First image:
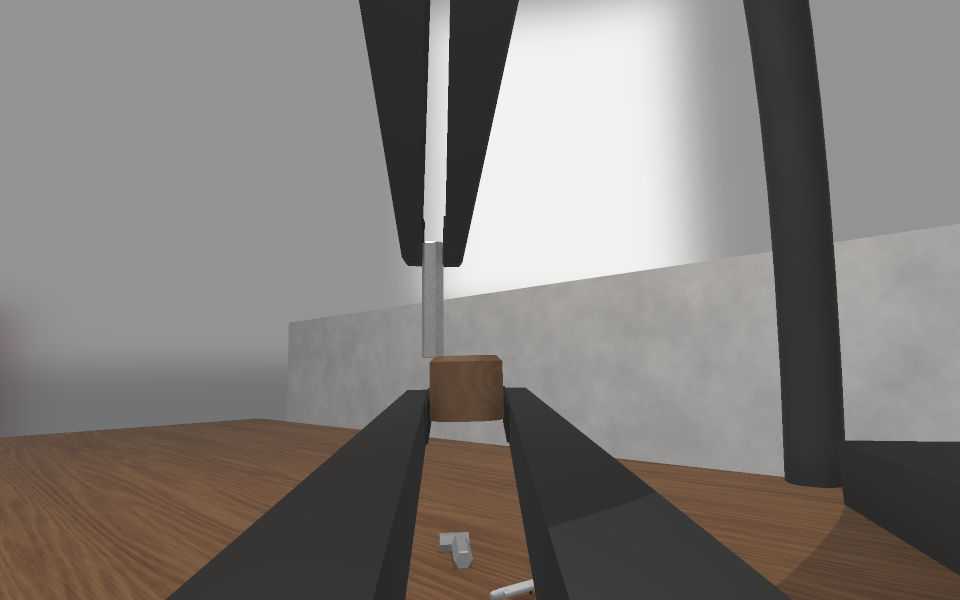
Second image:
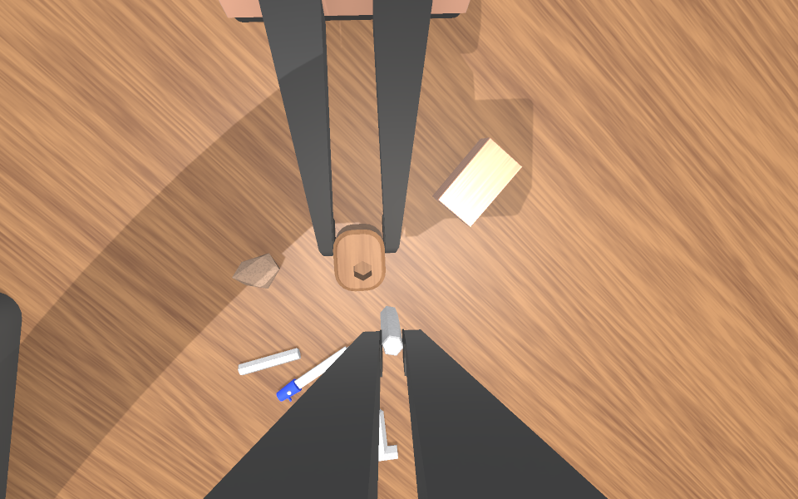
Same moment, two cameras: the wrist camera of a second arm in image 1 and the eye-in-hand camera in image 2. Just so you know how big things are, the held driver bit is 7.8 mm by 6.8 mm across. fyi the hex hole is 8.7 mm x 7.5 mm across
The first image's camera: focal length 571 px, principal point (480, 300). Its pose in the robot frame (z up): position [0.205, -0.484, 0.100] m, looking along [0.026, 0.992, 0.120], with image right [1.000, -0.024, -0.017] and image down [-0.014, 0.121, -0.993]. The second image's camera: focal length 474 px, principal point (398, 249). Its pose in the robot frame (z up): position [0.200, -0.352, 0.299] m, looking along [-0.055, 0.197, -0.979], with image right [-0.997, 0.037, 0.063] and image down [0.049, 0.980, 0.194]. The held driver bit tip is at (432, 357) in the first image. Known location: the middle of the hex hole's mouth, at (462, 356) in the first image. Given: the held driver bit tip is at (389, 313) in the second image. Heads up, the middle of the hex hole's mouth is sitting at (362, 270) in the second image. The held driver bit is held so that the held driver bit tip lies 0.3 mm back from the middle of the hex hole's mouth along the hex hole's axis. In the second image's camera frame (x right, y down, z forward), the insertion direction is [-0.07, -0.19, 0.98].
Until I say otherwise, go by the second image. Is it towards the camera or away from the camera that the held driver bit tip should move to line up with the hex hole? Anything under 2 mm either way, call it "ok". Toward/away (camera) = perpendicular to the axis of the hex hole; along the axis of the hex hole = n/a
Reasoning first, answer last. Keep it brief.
The second image: tip at (389, 313), hex hole at (362, 270)
The first image: tip at (432, 357), hex hole at (462, 356)
Let g be the gap along the axis, d the offset away from the second image's camera, and s the offset to the right in the second image
s ≈ 9.7 mm
In the second image it looks 18.3 mm out along the axis: 0.24 g + 0.97 d - 0.1 s = 18.3
In the first image it looks -0.2 mm out along the axis: 1.0 g - 0.02 d = -0.2
Solving: g = 0.2 mm, d = 19.8 mm
=> towards
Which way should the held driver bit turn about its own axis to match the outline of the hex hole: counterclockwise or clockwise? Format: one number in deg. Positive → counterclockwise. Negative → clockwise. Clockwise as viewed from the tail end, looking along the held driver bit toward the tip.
-17
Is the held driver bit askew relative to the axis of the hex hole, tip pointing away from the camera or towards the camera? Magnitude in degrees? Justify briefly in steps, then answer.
Tip at (389, 313)
30 mm back along its center line: (391, 336)
If it were straight, that would be at (393, 340)
The difference has a component of 4.2 px towards the camera
At about 2.56 px/mm, that's 4.2 / 2.56 = 1.6 mm
Its tail end leans asin(1.6 / 30) = 3° that way, so its tip points away from the camera
=> away, 3 deg
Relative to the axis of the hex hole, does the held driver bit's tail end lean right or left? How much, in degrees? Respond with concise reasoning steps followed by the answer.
Tip at (389, 313)
30 mm back along its center line: (391, 336)
If it were straight, that would be at (393, 340)
The difference has a component of 1.2 px left
At about 2.72 px/mm, that's 1.2 / 2.72 = 0.4 mm
Its tail end leans asin(0.4 / 30) = 1° that way, so its tip points right
=> left, 1 deg
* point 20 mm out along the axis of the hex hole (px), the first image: (460, 293)
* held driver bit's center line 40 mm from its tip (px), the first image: (432, 243)
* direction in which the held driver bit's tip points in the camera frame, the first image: [0.01, 1.00, -0.07]
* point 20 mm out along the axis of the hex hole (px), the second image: (362, 283)
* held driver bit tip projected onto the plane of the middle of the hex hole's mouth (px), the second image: (389, 313)
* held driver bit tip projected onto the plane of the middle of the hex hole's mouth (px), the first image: (432, 358)
